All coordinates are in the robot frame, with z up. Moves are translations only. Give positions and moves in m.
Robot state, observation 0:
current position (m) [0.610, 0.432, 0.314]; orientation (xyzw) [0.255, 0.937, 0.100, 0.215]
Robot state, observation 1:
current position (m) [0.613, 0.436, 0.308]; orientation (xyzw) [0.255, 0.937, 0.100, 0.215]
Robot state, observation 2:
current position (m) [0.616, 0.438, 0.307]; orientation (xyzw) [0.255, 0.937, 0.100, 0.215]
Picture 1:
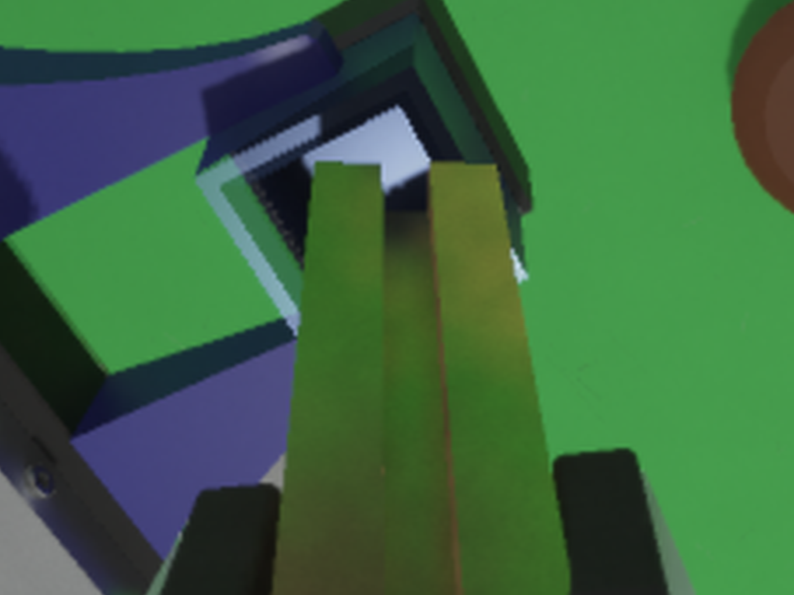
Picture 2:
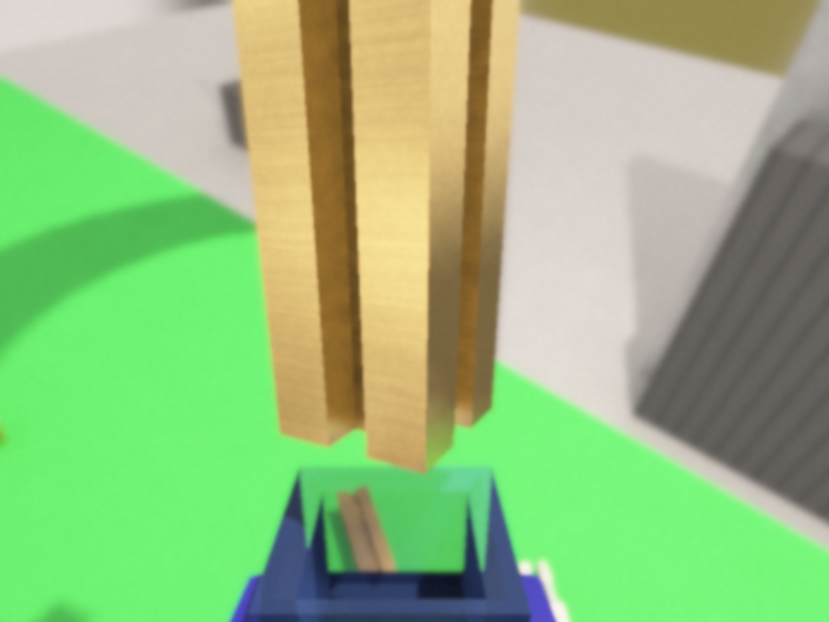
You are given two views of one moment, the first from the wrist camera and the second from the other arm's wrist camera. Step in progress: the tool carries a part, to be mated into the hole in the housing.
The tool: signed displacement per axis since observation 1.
[0.003, 0.002, -0.001]
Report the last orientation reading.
[0.255, 0.937, 0.100, 0.215]
